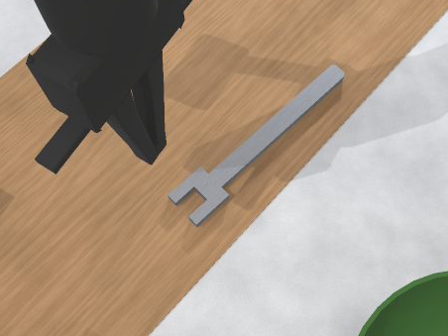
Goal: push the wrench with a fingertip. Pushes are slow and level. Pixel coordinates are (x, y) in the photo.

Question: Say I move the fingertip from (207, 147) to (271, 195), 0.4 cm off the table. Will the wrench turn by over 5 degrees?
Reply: Yes
